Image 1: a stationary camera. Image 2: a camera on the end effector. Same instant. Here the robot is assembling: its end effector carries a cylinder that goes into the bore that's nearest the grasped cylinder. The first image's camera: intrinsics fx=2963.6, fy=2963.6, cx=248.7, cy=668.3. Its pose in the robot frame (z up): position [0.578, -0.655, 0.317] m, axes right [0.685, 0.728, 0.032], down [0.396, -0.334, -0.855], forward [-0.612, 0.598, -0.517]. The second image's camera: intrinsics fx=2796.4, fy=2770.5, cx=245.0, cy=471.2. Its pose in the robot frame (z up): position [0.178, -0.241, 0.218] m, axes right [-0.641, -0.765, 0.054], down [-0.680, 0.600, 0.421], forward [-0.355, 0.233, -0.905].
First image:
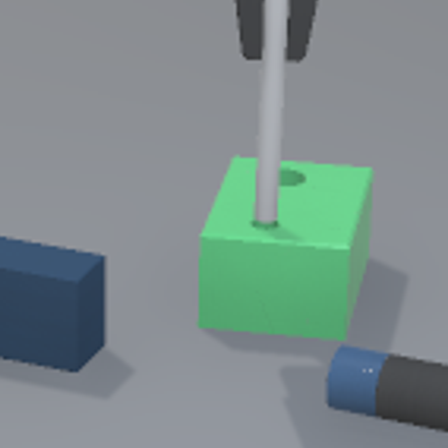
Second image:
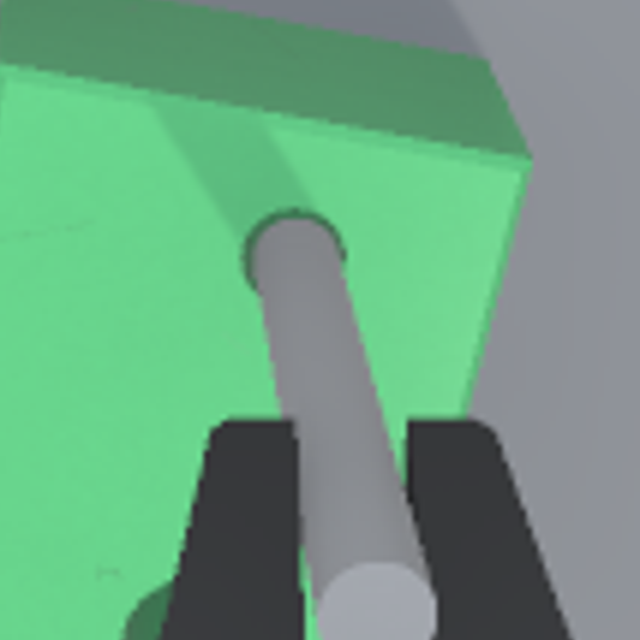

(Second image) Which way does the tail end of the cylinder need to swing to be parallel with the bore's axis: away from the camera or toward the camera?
away

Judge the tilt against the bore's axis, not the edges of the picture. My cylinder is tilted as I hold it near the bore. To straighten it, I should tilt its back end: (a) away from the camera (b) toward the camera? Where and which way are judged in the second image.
a

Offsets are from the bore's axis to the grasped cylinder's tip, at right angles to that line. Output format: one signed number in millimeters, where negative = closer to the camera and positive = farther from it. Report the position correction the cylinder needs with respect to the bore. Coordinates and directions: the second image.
0.7

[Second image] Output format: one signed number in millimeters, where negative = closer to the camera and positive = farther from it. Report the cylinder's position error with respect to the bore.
-0.7
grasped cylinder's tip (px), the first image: (265, 217)
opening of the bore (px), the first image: (265, 223)
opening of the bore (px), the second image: (293, 257)
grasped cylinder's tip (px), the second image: (295, 258)
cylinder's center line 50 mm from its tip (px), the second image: (365, 563)
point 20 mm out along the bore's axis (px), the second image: (317, 379)
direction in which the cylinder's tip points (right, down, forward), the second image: [-0.05, -0.36, 0.93]
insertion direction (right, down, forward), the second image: [-0.05, -0.42, 0.91]
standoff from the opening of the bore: 1.9 mm
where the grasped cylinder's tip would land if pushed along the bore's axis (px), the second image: (293, 248)
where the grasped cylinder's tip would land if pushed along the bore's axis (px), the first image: (265, 225)

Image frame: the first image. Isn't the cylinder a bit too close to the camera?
Yes

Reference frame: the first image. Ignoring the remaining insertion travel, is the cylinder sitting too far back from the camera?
No.
